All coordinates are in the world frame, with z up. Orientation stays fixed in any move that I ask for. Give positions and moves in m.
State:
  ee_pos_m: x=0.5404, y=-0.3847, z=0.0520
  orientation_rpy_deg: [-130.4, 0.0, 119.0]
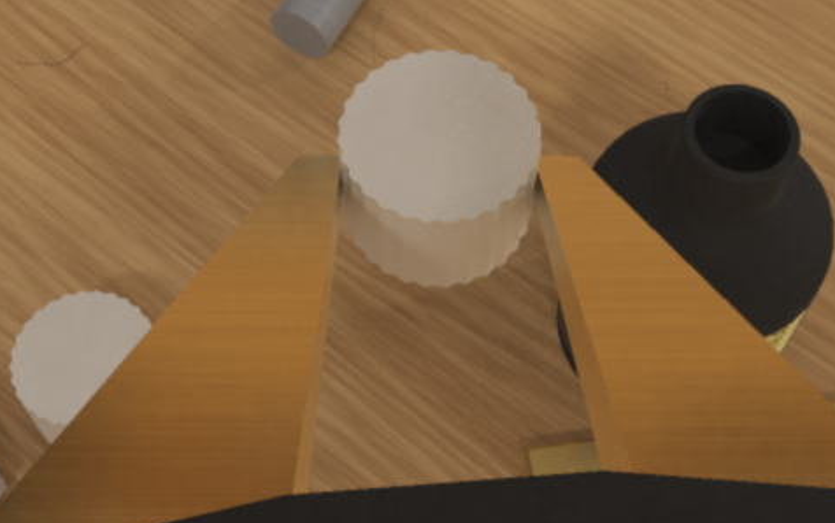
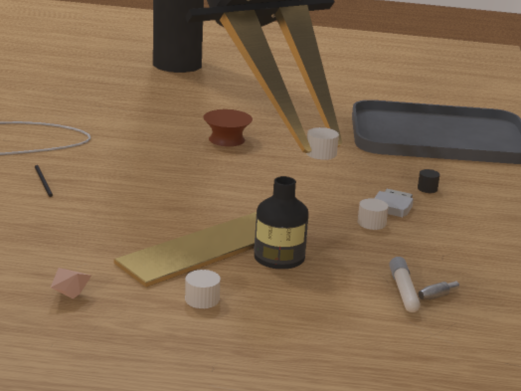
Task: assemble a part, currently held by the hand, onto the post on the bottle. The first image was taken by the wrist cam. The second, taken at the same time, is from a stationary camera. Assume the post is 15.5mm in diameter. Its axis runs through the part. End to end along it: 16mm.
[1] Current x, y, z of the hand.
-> x=0.5404, y=-0.3847, z=0.0520

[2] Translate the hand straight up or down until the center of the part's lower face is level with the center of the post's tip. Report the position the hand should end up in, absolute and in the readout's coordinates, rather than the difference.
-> x=0.5404, y=-0.3847, z=0.0446
